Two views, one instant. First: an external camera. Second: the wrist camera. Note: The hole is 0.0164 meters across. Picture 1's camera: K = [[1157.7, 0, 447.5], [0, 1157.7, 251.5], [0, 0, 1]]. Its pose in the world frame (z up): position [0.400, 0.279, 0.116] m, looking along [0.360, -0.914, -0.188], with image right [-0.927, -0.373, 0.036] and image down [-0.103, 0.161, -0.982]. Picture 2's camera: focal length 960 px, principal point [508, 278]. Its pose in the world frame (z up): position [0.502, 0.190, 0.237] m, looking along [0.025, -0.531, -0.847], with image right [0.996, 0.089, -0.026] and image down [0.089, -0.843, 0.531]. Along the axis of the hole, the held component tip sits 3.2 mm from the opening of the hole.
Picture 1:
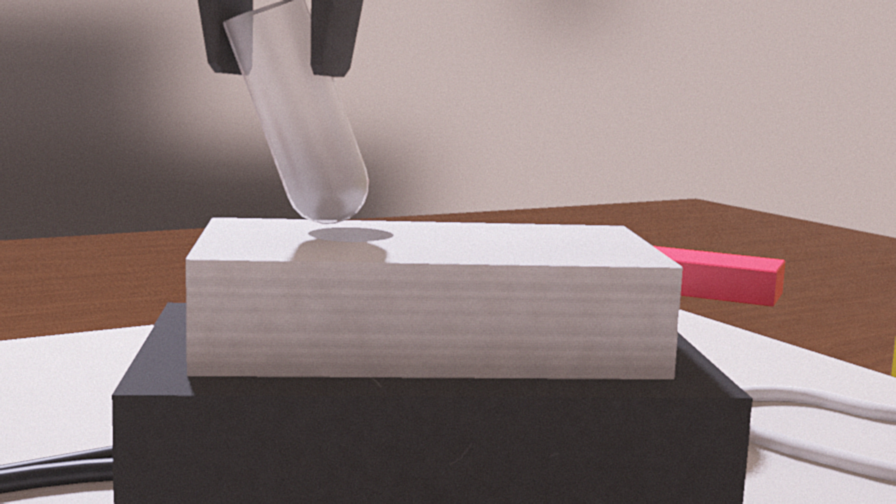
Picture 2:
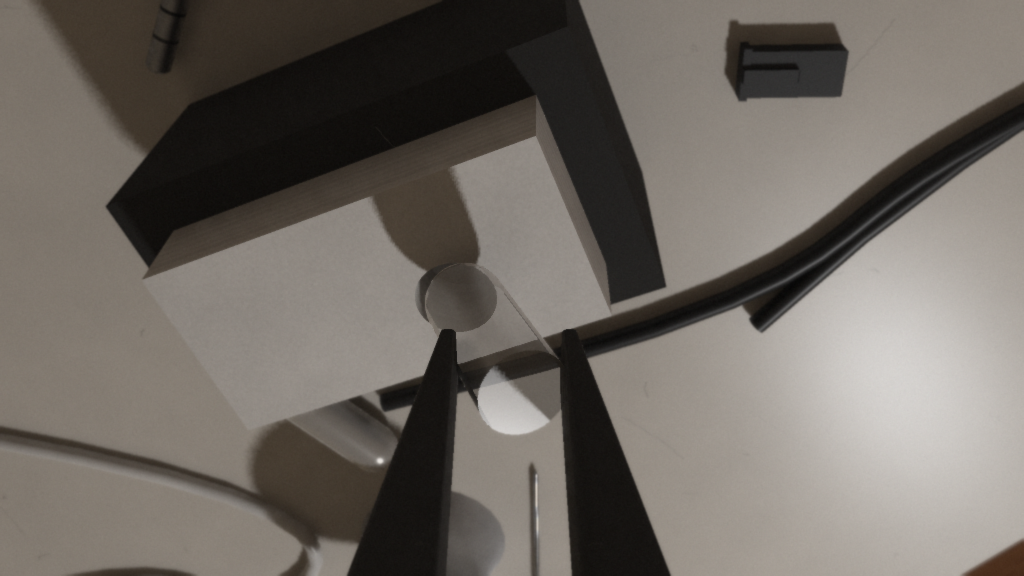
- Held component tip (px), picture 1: [341, 221]
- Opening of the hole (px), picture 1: [351, 234]
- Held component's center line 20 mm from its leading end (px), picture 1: [303, 118]
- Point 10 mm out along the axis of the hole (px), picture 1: [352, 181]
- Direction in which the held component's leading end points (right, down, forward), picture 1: [0.32, 0.93, 0.19]
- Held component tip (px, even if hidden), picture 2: [454, 286]
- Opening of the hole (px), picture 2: [455, 298]
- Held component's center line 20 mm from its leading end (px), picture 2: [485, 333]
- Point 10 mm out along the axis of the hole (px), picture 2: [452, 327]
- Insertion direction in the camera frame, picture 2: [0.03, -0.53, 0.85]
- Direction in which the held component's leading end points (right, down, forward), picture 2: [-0.32, -0.40, 0.86]
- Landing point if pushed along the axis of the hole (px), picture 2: [456, 278]
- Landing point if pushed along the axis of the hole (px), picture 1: [340, 237]
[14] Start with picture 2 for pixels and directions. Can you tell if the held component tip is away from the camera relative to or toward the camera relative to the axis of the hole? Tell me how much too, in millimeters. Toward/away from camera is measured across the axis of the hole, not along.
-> 4.7 mm toward
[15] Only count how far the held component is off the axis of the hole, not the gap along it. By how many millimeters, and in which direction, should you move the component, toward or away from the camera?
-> 4.7 mm away from the camera
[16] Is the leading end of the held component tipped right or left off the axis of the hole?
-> Left
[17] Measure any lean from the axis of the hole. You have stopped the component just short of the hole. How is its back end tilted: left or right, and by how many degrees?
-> Right, 18.7°
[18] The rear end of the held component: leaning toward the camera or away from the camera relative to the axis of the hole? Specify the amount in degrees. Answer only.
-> 9.8° toward
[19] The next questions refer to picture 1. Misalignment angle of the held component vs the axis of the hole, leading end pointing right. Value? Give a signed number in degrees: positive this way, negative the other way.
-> 21.0
